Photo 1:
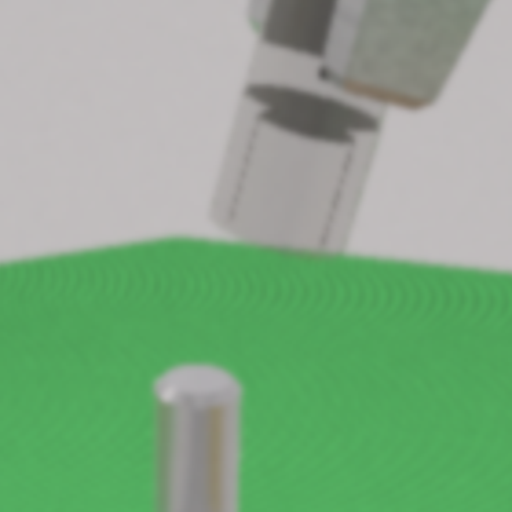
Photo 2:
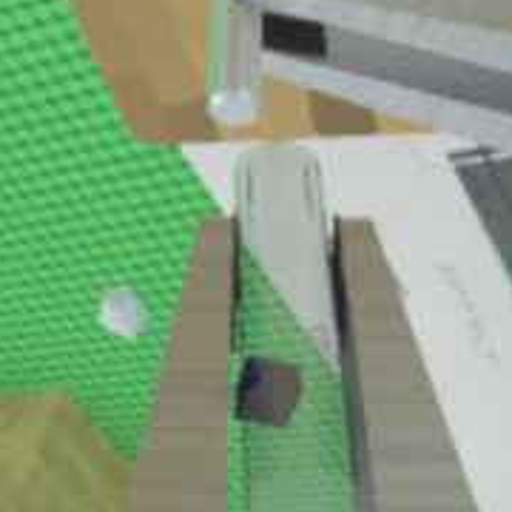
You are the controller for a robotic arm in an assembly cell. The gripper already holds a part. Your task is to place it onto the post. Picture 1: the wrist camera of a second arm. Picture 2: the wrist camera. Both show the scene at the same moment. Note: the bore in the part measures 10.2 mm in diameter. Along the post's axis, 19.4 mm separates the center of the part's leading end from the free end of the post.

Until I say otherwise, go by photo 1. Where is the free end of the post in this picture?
(197, 379)

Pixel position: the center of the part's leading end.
(276, 232)

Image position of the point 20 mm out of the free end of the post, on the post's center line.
(200, 209)

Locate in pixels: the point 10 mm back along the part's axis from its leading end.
(302, 140)

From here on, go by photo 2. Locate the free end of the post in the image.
(234, 112)

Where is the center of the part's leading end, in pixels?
(277, 174)

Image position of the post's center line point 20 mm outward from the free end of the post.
(233, 198)

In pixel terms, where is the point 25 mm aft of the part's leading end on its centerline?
(284, 272)

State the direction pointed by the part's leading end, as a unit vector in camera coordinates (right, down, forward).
[-0.01, -0.57, 0.82]

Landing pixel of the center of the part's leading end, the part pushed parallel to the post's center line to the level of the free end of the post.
(276, 90)

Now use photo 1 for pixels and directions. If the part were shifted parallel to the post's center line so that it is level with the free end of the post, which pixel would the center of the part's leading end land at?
(269, 399)

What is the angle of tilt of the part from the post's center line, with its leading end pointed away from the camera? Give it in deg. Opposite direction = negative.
-3

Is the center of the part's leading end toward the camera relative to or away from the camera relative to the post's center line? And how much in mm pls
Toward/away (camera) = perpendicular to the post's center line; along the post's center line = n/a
4.9 mm toward

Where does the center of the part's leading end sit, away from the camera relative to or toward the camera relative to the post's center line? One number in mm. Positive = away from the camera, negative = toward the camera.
-4.9

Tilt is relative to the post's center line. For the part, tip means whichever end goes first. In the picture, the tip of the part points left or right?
left

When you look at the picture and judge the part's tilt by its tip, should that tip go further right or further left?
The tip should go further right.

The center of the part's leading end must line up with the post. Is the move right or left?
left

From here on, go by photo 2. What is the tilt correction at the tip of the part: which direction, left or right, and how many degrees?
Right, 2°

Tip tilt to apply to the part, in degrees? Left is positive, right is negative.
-2°
